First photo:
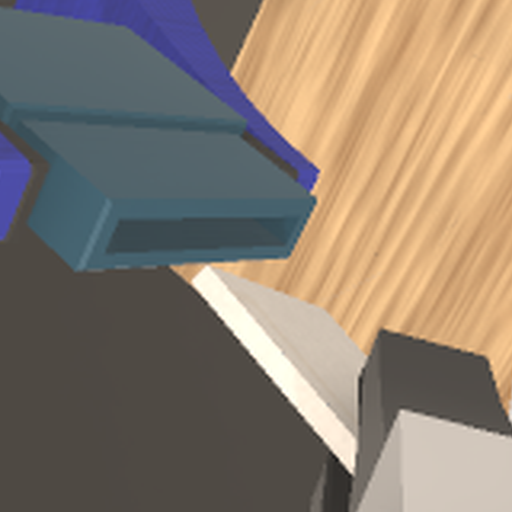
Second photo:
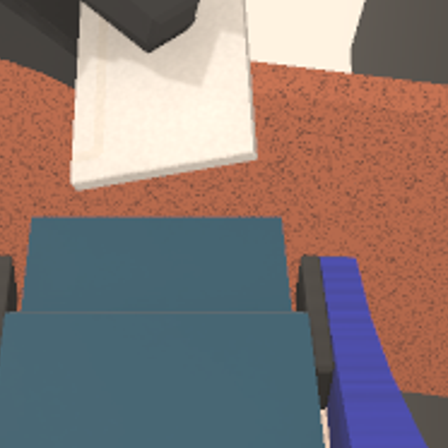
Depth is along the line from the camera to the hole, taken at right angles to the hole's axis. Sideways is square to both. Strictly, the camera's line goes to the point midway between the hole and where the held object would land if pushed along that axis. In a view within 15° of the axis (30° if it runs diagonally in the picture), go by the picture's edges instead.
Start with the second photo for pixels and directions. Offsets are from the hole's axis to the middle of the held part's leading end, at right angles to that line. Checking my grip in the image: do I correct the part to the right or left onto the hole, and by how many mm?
Left, 1 mm
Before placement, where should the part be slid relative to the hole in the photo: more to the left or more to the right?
It should be slid more to the left.
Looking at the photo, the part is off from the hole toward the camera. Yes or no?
Yes
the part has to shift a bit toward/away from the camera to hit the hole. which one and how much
away, 2 mm
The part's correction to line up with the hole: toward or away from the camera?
Away
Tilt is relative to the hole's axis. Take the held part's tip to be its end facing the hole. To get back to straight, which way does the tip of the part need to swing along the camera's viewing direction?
Toward the camera
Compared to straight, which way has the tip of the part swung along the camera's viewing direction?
Away from the camera
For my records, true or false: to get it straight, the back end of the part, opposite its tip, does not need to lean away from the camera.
False
